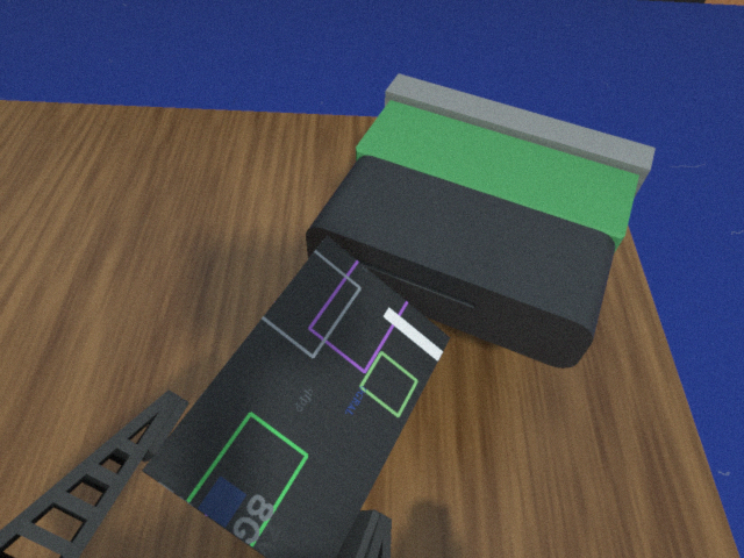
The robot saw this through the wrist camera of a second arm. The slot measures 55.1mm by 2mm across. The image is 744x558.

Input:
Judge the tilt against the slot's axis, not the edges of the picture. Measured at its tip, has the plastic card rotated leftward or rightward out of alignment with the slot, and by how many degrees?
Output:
Rightward, 4°

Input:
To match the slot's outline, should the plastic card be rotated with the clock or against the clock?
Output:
against

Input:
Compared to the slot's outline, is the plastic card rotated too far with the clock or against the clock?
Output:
with
